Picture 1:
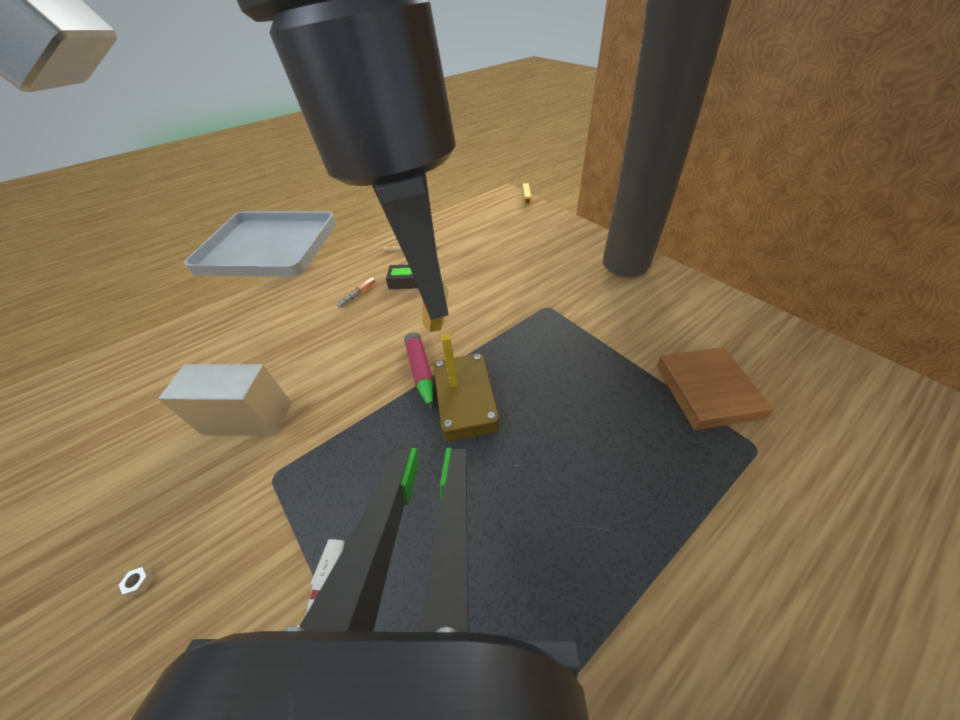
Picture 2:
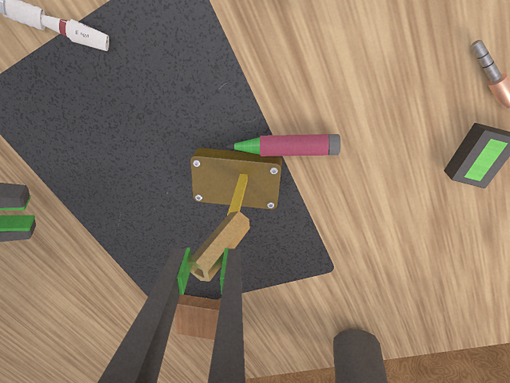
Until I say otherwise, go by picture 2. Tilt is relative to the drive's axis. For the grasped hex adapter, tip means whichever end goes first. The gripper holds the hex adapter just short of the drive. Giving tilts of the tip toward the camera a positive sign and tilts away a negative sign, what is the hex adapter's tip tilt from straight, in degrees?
+13°

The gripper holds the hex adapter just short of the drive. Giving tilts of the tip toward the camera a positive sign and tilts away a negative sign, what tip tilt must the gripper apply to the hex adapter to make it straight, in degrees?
-13°

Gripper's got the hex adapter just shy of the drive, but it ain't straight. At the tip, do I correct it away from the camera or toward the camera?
Away

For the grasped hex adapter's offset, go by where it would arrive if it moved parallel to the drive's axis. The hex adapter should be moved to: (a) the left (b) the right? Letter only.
a

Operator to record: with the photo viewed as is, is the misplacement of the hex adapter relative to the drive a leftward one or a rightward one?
Rightward

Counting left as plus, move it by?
5.2 mm

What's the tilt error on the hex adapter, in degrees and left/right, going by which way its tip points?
20° right

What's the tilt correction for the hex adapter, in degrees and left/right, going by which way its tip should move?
20° left

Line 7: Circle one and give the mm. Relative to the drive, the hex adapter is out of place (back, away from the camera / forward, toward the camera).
Forward, toward the camera, 7.7 mm
